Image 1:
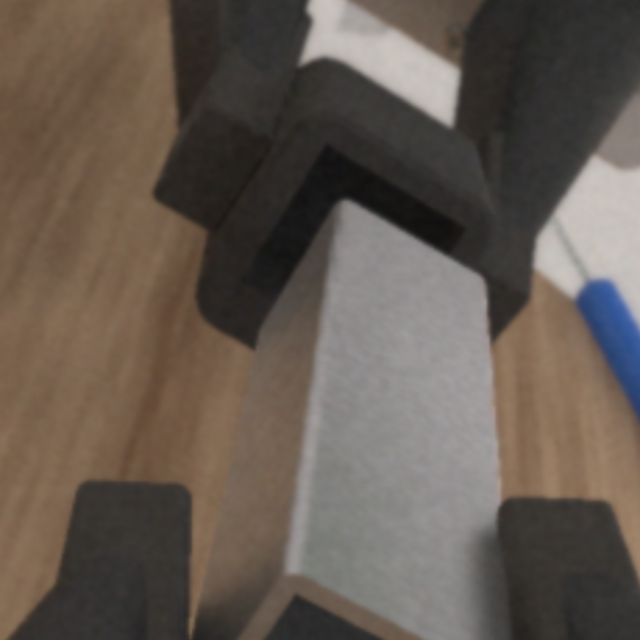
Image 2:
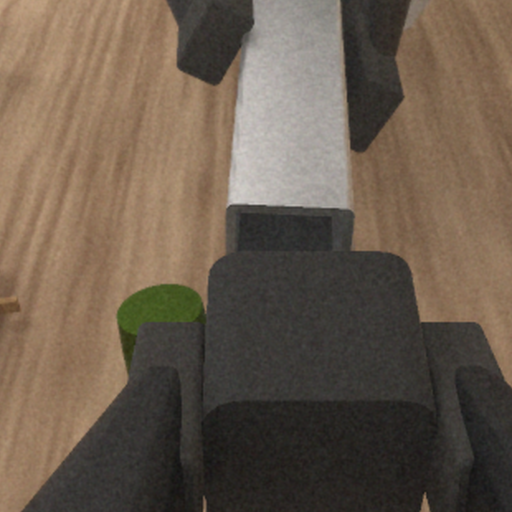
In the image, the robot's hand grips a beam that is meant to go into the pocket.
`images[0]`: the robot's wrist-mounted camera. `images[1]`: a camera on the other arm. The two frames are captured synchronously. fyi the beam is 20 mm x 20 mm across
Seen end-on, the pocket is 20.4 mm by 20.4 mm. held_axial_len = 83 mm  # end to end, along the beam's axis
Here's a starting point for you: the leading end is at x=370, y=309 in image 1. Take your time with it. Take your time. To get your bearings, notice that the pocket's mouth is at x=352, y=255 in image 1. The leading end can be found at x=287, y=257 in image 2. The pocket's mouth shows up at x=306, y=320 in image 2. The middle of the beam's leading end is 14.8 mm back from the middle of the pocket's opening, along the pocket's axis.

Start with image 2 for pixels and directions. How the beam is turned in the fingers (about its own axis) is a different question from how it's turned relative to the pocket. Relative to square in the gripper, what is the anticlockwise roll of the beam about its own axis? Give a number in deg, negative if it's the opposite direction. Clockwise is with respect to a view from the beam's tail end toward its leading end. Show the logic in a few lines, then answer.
Across its leading end, its midline runs from x=225, y=255 to x=349, y=260
Square in the fingers, that would run from x=232, y=232 to x=340, y=282
So it's rolled about 27° clockwise
Answer: -27

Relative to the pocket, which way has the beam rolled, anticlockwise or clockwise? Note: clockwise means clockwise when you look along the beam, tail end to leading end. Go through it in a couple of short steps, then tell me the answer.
Across its leading end, its midline runs from x=225, y=255 to x=349, y=260
Matched to the pocket, that would run from x=225, y=256 to x=349, y=259
So it's rolled about 2° anticlockwise
Answer: anticlockwise

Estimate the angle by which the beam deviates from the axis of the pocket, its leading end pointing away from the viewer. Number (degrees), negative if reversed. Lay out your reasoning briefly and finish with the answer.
Leading end at x=287, y=257
50 mm back along its center line: x=289, y=101
If it were straight, that would be at x=280, y=94
The difference has a component of 7.9 px away from the viewer
At about 4.52 px/mm, that's 7.9 / 4.52 = 1.7 mm
Its tail end leans asin(1.7 / 50) = 2° that way, so its leading end points toward the viewer
Answer: -2

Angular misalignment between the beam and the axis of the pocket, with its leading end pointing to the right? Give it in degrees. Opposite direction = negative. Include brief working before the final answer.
Leading end at x=287, y=257
50 mm back along its center line: x=289, y=101
If it were straight, that would be at x=280, y=94
The difference has a component of 9.3 px to the right
At about 5.1 px/mm, that's 9.3 / 5.1 = 1.8 mm
Its tail end leans asin(1.8 / 50) = 2° that way, so its leading end points to the left
Answer: -2
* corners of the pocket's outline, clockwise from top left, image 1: x=325, y=143, x=467, y=228, x=377, y=359, x=240, y=281
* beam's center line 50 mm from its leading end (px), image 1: x=354, y=513
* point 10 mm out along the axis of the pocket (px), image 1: x=353, y=283
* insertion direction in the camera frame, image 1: [0.04, -0.50, 0.87]
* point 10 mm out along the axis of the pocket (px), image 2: x=303, y=276
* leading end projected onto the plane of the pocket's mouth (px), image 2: x=290, y=320
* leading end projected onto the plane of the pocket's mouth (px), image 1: x=368, y=265
